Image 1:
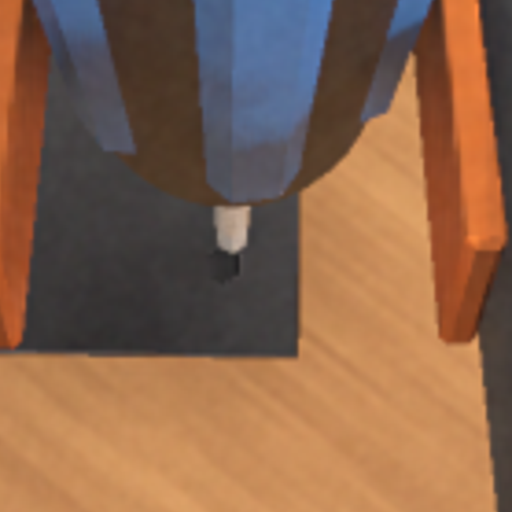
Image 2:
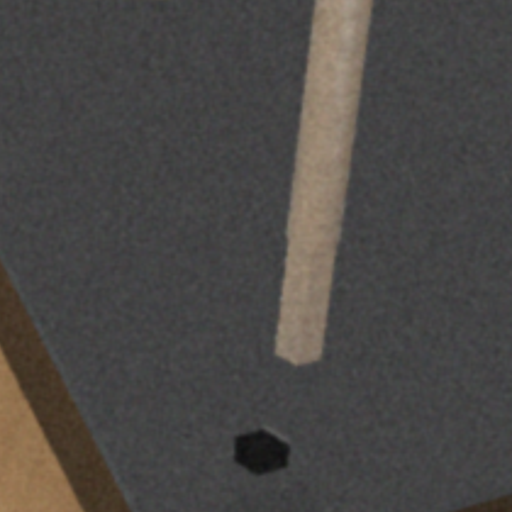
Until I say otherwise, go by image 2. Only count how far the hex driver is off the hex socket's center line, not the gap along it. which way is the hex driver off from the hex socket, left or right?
right
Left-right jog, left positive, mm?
1.8 mm
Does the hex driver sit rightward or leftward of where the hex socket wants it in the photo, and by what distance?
Rightward, 1.8 mm
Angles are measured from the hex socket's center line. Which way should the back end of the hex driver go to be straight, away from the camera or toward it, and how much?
Toward the camera, 7 degrees.
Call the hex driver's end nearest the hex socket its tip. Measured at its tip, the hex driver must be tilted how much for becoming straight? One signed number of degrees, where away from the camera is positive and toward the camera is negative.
+7°
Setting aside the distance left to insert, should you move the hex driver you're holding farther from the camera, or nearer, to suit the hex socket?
Nearer
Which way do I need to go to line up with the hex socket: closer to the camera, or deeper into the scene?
Closer to the camera.
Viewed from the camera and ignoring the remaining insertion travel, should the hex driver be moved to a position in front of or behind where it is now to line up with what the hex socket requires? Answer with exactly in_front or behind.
in_front
